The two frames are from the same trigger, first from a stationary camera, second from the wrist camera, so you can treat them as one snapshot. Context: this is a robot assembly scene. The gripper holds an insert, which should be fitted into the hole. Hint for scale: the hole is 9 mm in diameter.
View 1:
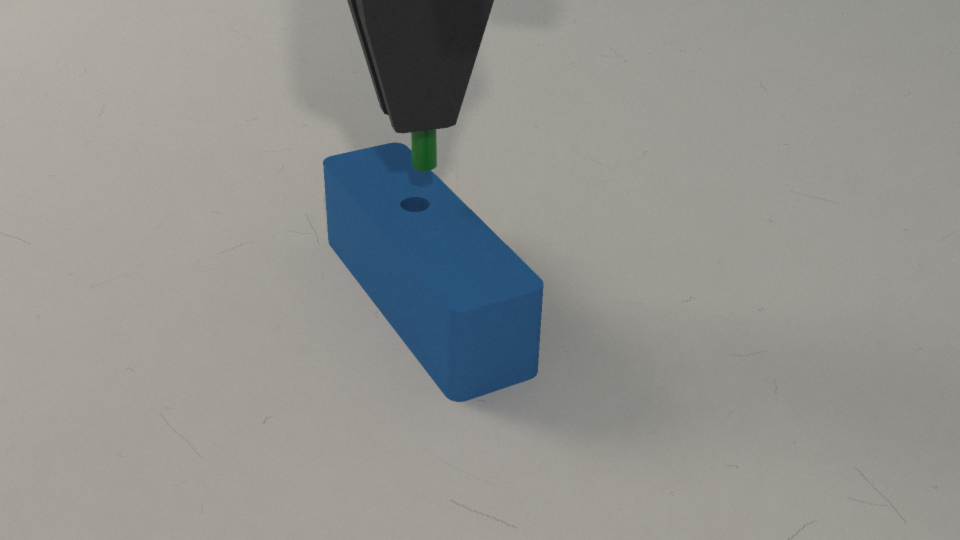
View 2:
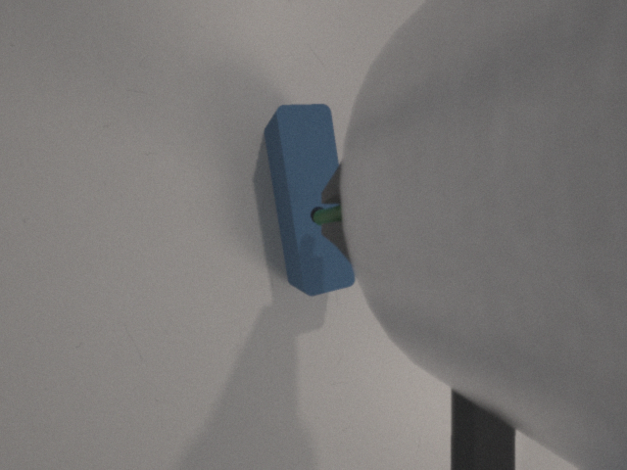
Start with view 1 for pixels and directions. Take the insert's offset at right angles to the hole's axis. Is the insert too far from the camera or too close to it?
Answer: Too far from the camera, by 3 mm.
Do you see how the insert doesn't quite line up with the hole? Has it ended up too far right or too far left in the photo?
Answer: It's ended up too far right.
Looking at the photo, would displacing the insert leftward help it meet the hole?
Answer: Yes
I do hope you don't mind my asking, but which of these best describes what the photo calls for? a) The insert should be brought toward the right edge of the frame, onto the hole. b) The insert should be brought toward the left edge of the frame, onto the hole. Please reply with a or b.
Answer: b
